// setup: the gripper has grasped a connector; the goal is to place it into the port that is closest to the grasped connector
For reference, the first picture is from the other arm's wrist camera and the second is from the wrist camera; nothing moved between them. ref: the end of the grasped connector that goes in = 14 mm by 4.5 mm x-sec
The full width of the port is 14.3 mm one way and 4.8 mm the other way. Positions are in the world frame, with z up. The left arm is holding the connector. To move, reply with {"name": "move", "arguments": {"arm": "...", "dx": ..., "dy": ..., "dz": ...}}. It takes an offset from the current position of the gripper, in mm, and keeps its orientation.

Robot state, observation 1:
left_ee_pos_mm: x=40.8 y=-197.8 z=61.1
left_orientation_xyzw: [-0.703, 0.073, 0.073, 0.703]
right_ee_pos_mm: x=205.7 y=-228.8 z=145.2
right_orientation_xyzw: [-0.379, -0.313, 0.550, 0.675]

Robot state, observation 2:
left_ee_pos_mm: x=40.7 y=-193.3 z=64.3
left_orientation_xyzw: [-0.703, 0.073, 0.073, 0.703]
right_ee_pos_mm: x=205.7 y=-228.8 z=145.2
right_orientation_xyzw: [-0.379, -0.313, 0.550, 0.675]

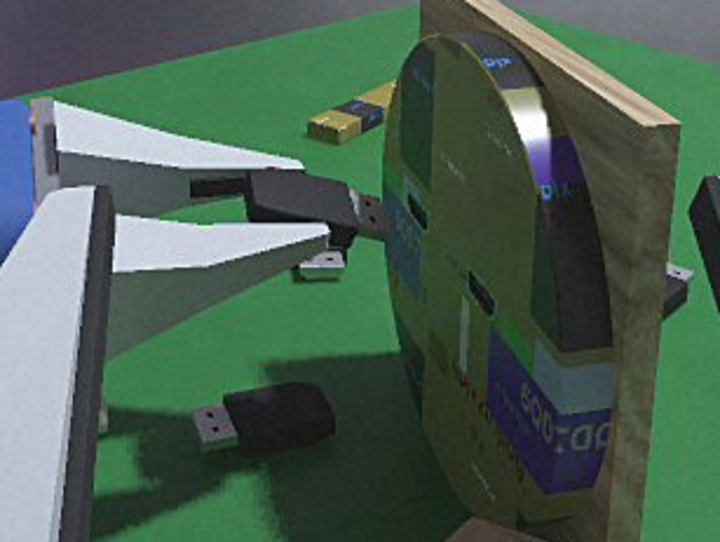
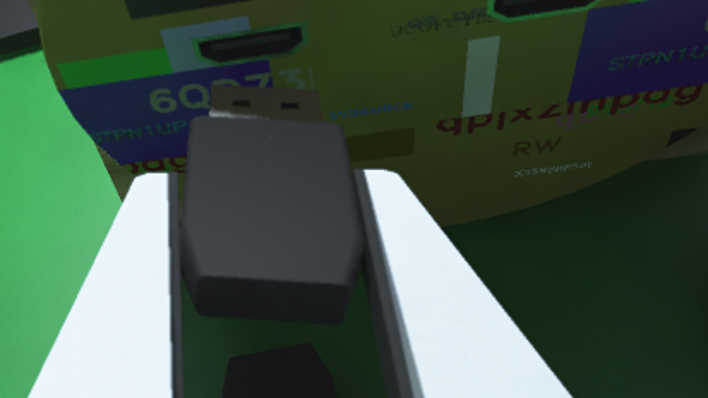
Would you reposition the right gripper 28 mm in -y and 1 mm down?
{"name": "move", "arguments": {"arm": "right", "dx": 0.0, "dy": -28.0, "dz": -1.0}}
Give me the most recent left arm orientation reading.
[-0.703, 0.073, 0.073, 0.703]
